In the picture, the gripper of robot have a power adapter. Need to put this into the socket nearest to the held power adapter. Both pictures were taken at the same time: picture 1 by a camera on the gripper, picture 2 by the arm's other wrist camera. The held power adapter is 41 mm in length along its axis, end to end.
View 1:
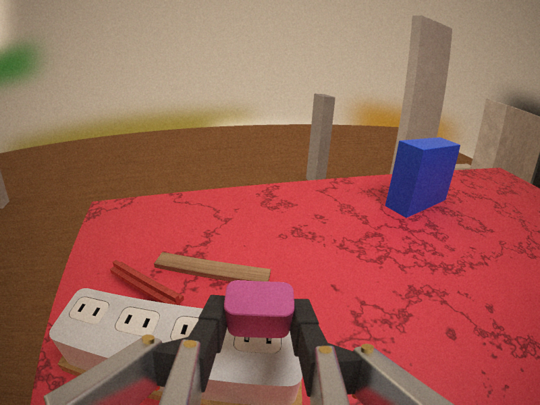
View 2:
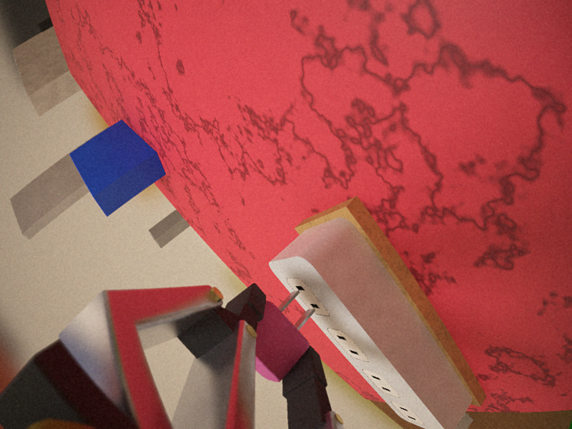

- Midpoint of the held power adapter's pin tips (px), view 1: (258, 336)
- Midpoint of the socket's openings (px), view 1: (258, 337)
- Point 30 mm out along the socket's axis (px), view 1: (259, 303)
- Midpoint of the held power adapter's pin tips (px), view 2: (304, 300)
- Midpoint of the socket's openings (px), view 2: (307, 297)
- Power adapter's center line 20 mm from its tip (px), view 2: (279, 328)
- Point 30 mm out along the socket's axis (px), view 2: (266, 337)
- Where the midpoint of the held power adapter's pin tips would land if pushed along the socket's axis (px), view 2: (307, 297)
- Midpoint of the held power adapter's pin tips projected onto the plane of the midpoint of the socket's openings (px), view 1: (258, 338)

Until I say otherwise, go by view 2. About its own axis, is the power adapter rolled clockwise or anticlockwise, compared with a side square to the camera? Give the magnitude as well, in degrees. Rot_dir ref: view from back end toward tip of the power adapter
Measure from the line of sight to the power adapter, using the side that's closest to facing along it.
18.7° clockwise

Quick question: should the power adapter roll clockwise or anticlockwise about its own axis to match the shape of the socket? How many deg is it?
2.4° clockwise

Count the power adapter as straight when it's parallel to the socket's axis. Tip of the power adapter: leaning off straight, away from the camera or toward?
Away

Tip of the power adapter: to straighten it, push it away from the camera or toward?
Toward

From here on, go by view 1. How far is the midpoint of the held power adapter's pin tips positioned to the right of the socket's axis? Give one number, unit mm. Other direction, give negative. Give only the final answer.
0
